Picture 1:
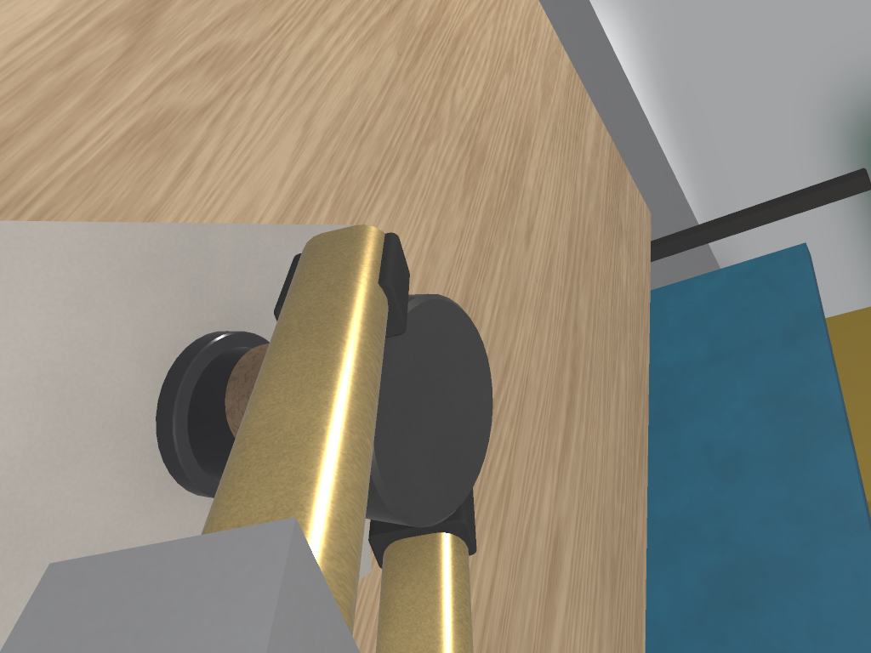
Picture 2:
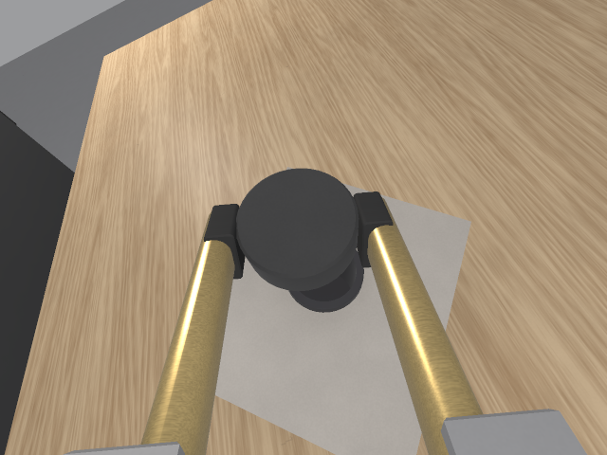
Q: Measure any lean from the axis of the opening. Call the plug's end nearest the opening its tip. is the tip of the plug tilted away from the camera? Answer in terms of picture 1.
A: yes
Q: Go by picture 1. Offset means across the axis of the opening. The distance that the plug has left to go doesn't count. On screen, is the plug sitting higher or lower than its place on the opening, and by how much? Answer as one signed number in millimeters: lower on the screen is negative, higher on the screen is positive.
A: +4.0 mm
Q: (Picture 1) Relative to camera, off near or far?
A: Near
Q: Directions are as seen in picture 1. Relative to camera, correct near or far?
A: Far
